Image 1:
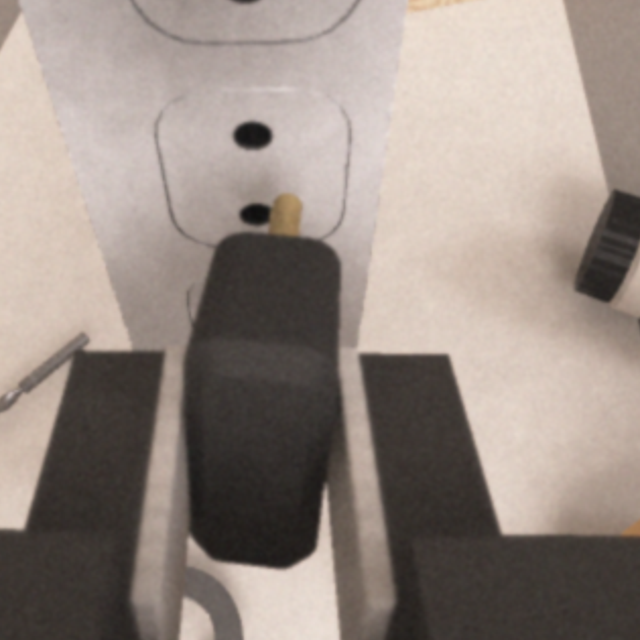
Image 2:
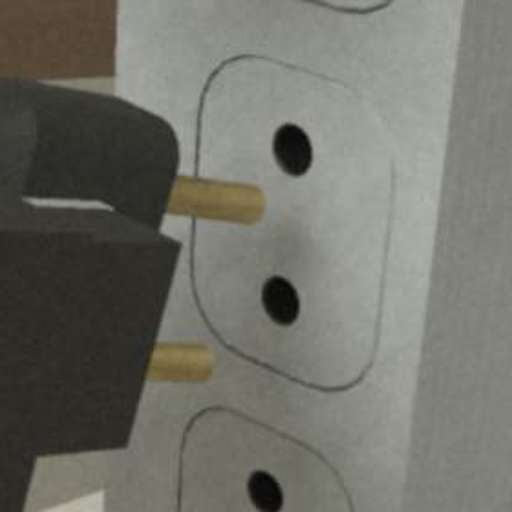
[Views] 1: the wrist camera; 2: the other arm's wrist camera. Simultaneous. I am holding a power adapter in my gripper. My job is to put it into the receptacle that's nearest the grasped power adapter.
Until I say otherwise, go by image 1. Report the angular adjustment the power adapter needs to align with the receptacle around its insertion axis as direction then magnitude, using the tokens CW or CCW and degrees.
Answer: CCW 2

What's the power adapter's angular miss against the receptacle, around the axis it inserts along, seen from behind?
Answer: 2 degrees clockwise

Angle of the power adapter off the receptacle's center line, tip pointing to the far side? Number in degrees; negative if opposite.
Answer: 17

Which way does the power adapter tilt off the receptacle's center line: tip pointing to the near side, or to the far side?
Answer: far side

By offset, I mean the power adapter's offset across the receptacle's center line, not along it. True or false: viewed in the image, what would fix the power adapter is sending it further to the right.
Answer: False

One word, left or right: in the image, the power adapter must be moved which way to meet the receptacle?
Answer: left

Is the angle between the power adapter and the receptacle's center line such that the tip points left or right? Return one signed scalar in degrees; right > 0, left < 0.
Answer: 6

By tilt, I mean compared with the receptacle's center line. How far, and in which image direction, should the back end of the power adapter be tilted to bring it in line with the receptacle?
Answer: 6° to the right

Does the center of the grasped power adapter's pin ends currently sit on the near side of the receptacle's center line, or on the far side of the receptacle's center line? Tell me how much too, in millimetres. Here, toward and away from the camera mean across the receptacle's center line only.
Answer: far side, 1.7 mm
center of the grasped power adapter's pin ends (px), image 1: (284, 256)
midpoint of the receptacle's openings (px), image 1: (254, 177)
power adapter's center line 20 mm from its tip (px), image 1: (272, 343)
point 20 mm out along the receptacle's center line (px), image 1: (253, 276)
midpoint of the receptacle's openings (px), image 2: (286, 227)
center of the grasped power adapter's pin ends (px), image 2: (228, 285)
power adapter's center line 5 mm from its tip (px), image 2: (197, 282)
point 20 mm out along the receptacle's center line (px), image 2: (168, 269)
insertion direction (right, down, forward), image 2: [0.70, -0.35, 0.62]
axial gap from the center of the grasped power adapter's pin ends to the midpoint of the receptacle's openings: 15.0 mm
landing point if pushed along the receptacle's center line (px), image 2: (315, 253)
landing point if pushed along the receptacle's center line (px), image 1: (283, 184)

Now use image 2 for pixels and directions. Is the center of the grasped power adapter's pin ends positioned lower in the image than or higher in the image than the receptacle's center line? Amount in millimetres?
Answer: lower, 4.0 mm

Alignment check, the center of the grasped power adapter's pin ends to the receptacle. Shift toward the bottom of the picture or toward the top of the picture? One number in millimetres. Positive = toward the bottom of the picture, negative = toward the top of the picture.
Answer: -4.0

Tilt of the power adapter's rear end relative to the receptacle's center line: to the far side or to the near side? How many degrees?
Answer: near side, 5°
